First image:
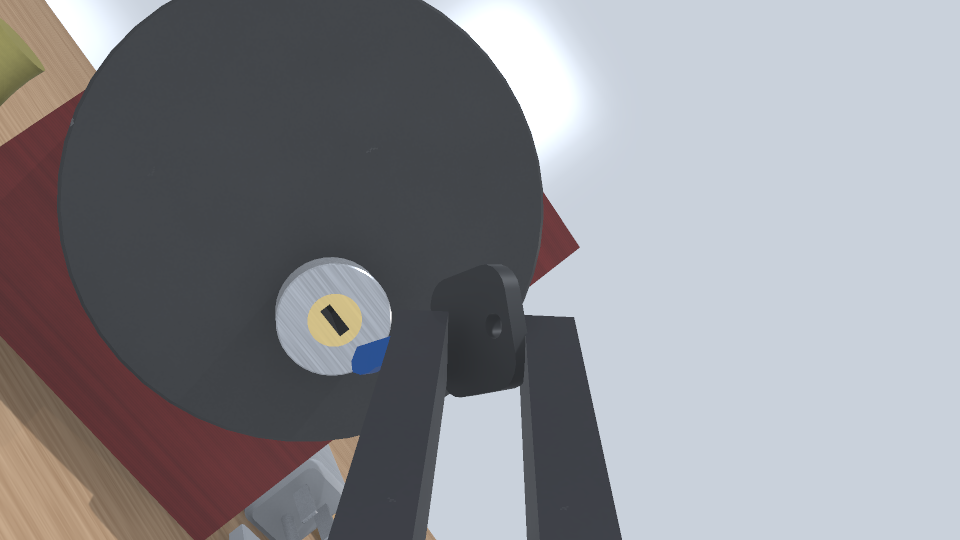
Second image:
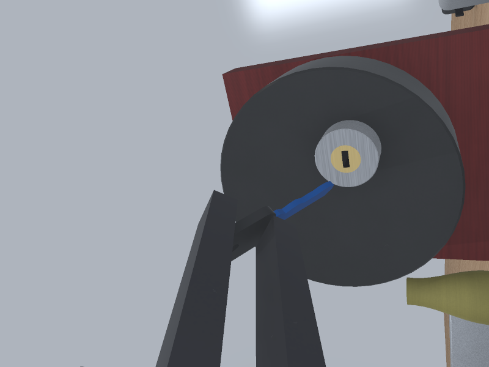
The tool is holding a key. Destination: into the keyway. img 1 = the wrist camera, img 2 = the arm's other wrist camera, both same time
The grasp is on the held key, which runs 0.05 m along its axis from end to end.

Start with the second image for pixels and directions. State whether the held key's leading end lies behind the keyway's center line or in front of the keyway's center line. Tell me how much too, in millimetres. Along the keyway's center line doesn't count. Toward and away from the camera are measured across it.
3.1 mm in front
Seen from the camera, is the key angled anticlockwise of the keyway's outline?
No
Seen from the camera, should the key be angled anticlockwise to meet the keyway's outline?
Yes
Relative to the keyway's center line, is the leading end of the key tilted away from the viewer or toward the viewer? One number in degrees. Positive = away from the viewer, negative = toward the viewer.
-18
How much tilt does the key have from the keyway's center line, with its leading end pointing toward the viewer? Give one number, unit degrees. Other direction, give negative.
+18
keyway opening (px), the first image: (334, 320)
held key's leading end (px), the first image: (356, 366)
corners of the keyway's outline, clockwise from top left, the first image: (320, 311), (329, 304), (349, 329), (340, 336)
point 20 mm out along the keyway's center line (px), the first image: (342, 338)
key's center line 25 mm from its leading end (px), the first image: (425, 346)
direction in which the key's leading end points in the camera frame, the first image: [-0.62, 0.24, 0.75]
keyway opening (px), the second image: (345, 159)
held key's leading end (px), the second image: (331, 184)
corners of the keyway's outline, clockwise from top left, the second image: (341, 151), (347, 150), (349, 167), (343, 167)
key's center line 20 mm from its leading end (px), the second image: (291, 208)
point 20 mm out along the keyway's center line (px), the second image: (337, 177)
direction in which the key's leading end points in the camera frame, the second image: [0.79, -0.41, 0.46]
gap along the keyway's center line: 33.8 mm
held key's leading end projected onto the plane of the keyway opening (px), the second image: (345, 152)
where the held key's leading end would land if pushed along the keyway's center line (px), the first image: (341, 331)
